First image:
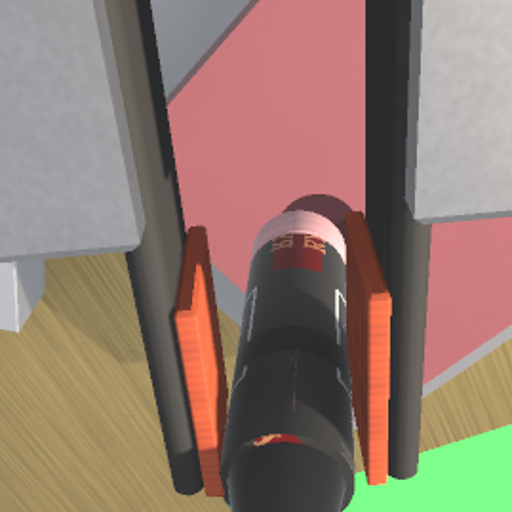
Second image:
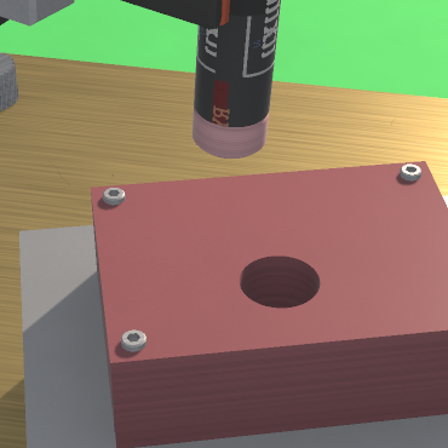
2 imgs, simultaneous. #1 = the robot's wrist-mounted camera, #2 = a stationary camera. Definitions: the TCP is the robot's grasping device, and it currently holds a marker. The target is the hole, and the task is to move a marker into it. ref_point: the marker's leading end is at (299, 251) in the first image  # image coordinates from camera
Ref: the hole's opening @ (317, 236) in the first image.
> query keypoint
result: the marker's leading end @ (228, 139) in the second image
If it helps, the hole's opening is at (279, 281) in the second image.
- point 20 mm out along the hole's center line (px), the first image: (316, 277)
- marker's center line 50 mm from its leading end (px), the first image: (287, 453)
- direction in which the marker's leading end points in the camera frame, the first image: [0.07, -0.67, 0.74]
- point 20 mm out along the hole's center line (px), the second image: (283, 211)
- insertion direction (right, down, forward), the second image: [-0.02, 0.76, 0.65]
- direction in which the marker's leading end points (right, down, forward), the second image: [-0.07, 0.73, 0.68]
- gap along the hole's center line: 36 mm
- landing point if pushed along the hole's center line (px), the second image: (227, 268)
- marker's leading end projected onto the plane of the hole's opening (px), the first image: (303, 179)
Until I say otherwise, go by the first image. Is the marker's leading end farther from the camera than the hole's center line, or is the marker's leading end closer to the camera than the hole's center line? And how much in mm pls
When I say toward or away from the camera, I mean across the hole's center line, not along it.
closer, 12 mm
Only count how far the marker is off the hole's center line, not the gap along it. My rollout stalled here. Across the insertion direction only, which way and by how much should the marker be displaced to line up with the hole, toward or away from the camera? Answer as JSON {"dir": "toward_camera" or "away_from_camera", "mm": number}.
{"dir": "away_from_camera", "mm": 12}
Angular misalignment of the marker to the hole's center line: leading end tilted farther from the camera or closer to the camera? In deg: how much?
closer, 4°
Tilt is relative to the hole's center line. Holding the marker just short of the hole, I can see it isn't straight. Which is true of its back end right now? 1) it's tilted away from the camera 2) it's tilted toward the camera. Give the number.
1
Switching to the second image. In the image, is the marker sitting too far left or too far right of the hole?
Left
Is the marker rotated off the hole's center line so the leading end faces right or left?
left
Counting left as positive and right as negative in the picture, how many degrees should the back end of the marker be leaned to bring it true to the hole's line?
3°
